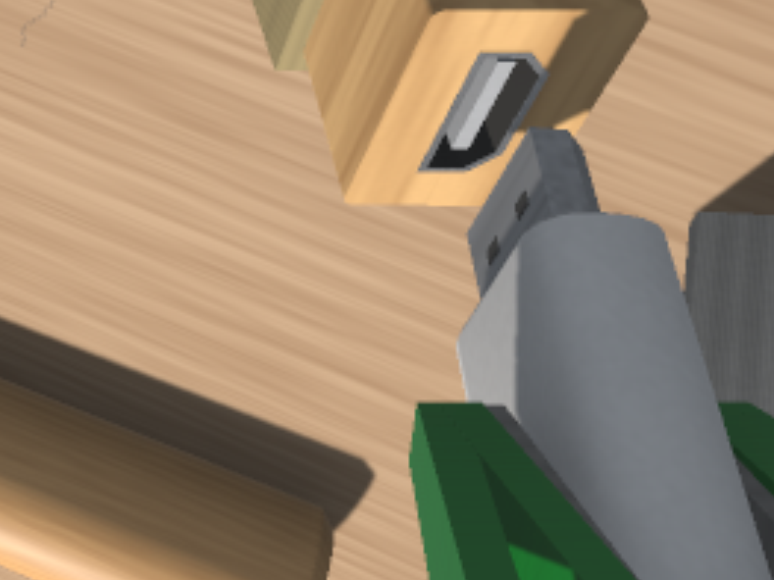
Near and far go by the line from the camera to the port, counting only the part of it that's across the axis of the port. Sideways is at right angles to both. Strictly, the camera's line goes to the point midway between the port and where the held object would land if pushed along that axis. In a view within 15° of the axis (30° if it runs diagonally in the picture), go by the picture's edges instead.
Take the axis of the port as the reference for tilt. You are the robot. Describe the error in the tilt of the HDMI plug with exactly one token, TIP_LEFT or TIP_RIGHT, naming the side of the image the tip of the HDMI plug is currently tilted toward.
TIP_RIGHT
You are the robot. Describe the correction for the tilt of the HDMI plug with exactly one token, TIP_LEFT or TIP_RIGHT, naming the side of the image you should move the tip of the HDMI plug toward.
TIP_LEFT
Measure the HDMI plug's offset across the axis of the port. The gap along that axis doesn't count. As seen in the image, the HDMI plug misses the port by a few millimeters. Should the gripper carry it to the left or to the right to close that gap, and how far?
To the left, 1.1 mm
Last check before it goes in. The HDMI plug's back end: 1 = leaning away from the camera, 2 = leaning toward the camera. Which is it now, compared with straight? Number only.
2
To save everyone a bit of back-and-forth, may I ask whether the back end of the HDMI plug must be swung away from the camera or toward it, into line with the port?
Away
